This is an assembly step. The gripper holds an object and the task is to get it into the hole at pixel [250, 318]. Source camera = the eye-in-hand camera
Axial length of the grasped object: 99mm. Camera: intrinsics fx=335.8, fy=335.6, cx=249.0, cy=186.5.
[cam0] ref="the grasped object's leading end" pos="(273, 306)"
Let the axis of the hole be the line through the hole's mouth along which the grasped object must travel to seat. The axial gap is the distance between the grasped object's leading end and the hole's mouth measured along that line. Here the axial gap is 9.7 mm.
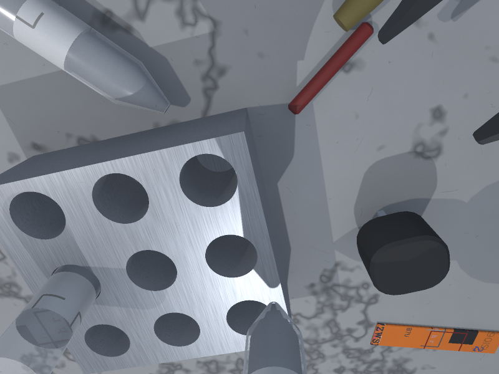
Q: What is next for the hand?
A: Tilt the object's rear end 2.2° to the right and 6.4° further from the camera, pivoting on its tip. Move the object 12.8 mm to the left and 17.8 mm further from the camera. Then guide it straight in.
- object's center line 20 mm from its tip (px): (274, 335)
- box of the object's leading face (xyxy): [267, 301, 279, 312]
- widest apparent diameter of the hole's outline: 47 px
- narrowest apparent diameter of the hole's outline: 35 px
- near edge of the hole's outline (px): (249, 300)
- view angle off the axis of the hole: 46.0°
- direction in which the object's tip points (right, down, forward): [0.06, -0.31, 0.95]
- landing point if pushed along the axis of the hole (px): (272, 293)
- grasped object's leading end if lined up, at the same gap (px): (249, 332)
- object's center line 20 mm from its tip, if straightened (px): (275, 339)
